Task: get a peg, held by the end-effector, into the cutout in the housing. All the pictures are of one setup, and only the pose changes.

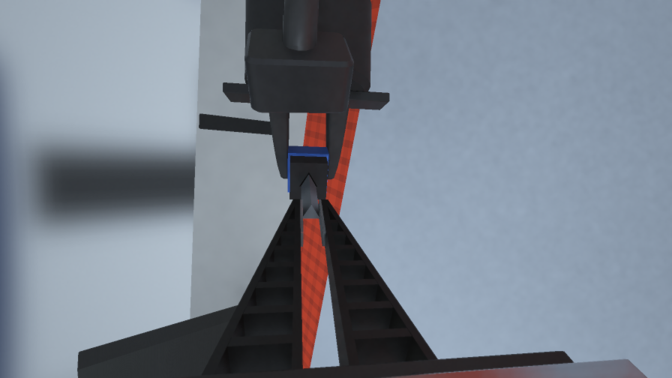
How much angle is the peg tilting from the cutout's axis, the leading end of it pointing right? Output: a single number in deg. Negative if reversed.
0
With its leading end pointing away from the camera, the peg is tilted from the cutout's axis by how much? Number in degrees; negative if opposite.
0
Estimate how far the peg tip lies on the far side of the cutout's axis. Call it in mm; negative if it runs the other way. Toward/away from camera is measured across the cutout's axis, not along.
0.0
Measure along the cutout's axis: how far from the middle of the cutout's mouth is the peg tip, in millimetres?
0.8 mm

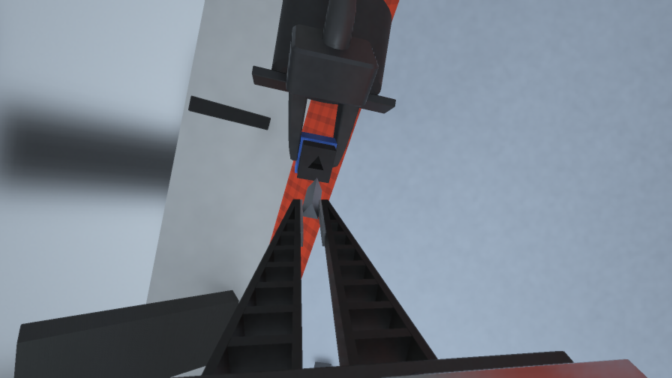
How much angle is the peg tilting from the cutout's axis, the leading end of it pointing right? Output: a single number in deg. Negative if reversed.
+7
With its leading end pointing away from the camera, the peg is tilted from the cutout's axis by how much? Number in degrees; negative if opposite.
+5
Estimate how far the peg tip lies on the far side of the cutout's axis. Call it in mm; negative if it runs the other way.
+2.9
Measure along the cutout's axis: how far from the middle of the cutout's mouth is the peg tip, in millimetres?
25.2 mm

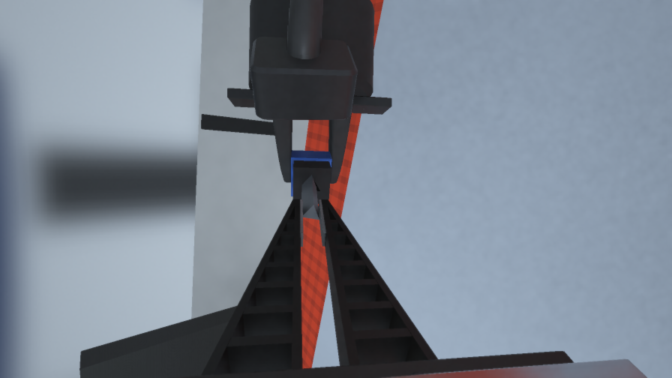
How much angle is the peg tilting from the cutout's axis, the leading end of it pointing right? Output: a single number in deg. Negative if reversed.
+1
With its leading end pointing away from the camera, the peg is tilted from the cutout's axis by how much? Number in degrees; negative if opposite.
0
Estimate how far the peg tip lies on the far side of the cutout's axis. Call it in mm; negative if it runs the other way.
-3.1
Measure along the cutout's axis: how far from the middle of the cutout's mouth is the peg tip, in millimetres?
1.0 mm

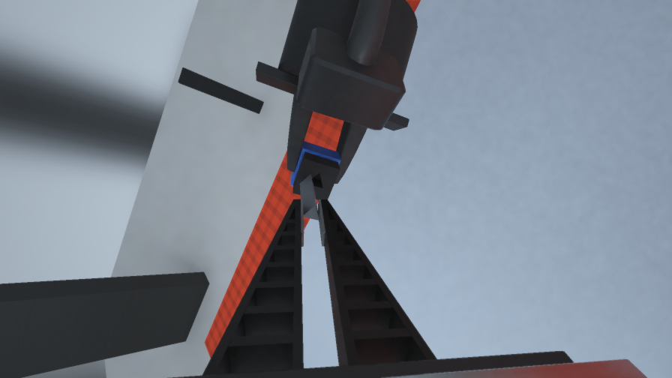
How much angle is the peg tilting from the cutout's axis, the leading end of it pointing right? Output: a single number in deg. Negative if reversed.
-2
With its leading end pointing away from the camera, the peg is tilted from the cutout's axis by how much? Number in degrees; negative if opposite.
+1
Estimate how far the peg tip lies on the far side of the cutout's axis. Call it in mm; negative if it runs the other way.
-1.9
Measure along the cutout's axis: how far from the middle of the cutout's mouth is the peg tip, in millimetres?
3.1 mm

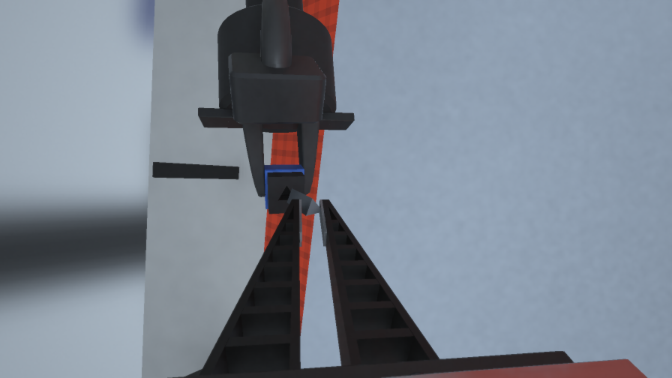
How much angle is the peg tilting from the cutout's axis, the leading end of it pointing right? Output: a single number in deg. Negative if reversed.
-11
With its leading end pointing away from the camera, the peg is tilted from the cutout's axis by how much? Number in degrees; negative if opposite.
+6
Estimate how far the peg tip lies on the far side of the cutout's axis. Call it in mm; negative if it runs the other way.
-0.8
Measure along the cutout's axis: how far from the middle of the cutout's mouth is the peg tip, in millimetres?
8.7 mm
